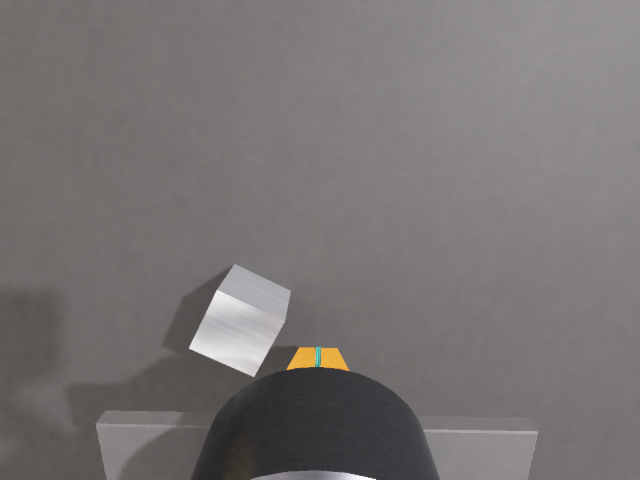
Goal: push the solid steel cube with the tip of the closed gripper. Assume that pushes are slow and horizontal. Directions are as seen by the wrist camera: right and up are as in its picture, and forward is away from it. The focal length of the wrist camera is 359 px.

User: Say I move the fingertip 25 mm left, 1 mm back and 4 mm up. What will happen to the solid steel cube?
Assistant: It slides, and turns clockwise by about 35° (seen from above).

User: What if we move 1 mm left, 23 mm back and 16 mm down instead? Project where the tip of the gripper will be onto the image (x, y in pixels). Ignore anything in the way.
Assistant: (316, 415)

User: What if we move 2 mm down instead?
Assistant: (317, 356)

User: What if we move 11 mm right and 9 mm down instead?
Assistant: (344, 372)

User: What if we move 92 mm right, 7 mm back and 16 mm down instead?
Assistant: (542, 395)
